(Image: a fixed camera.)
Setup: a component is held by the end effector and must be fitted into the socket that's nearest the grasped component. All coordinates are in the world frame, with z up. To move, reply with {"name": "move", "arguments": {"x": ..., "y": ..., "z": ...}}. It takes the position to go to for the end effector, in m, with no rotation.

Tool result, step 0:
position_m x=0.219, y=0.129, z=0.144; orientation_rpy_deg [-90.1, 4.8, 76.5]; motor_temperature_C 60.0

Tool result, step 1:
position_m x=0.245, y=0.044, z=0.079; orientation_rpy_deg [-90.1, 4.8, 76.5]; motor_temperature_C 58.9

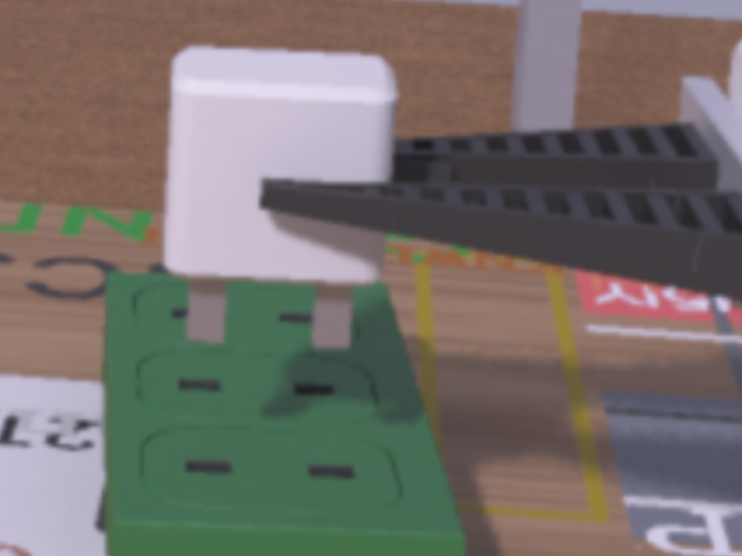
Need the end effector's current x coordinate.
0.245

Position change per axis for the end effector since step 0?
x=0.026, y=-0.085, z=-0.065
